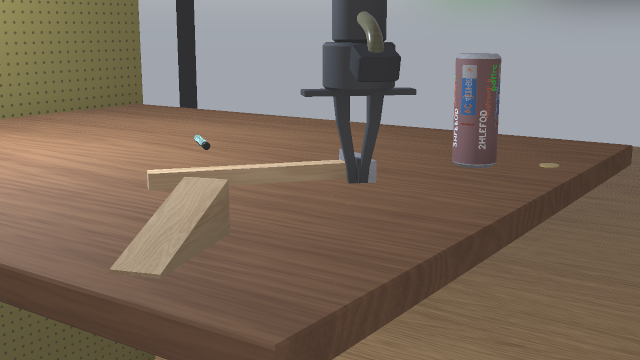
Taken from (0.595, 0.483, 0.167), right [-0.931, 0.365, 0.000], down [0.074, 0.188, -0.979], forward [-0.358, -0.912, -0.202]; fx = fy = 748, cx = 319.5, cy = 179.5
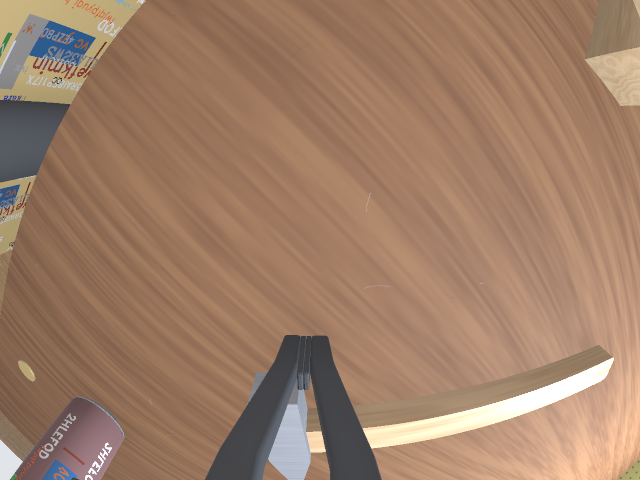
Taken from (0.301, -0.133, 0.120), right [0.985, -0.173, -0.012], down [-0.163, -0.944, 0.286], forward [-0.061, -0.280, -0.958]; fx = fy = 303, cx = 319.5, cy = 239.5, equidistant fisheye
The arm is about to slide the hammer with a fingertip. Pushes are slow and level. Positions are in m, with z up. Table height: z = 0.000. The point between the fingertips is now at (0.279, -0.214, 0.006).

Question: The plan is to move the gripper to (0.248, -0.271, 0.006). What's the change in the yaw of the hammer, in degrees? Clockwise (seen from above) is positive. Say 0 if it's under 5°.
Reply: -26

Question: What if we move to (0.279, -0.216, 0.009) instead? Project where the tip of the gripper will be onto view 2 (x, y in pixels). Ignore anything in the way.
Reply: (307, 352)
